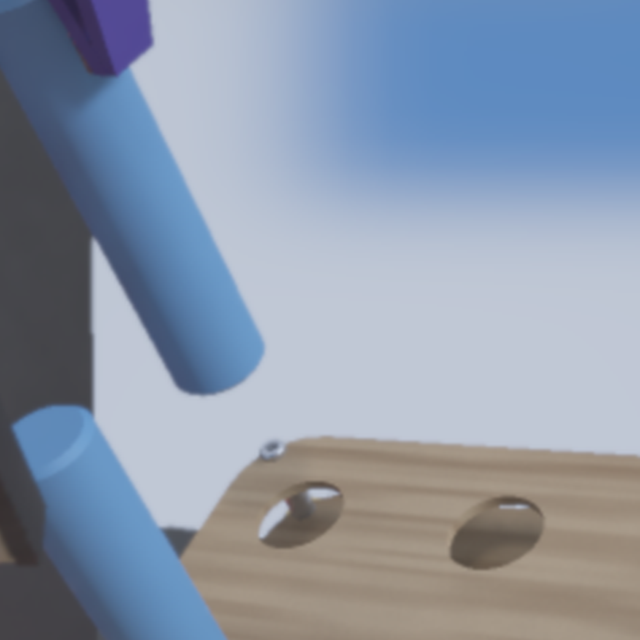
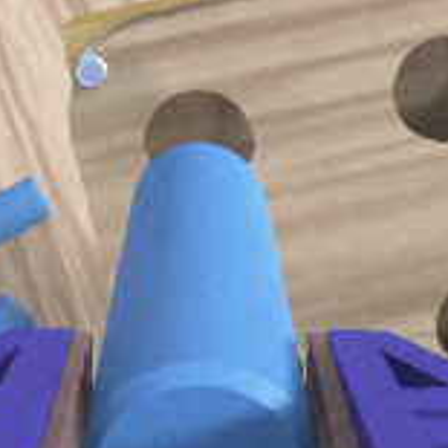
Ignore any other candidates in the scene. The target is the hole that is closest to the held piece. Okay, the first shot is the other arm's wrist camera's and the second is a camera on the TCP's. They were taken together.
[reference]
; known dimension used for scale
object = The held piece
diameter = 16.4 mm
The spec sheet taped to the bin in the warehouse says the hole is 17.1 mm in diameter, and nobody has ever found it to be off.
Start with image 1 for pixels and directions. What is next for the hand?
It's lined up and straight, so guide it straight in.

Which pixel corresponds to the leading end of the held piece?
(221, 367)

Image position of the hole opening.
(299, 514)

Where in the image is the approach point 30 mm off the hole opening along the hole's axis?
(234, 389)

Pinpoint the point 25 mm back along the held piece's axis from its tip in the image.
(158, 246)

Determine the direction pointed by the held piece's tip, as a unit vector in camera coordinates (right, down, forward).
[0.33, 0.69, 0.65]

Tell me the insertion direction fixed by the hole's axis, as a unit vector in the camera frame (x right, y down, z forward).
[0.33, 0.69, 0.65]

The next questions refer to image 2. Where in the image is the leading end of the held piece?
(198, 205)

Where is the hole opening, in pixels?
(198, 144)

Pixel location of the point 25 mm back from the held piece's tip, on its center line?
(198, 267)

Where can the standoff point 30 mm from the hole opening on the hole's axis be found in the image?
(198, 192)

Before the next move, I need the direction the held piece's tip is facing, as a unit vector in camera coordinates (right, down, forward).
[0.00, -0.17, 0.99]

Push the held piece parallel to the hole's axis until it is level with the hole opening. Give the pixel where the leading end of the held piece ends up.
(198, 146)

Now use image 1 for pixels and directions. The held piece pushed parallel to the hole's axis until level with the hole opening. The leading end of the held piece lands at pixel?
(298, 515)
